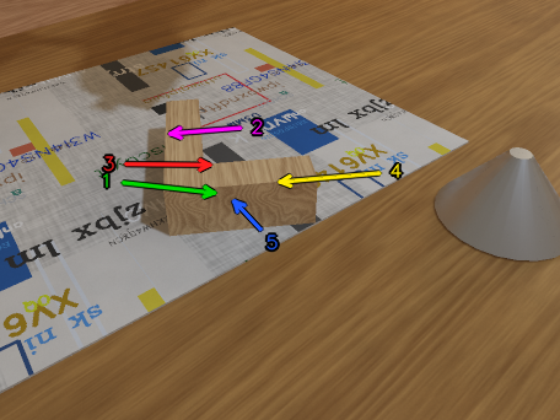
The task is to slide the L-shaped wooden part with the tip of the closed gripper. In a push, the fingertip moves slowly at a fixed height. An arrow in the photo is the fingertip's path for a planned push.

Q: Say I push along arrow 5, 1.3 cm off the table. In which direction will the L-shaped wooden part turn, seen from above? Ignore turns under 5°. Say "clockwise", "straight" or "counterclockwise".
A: straight
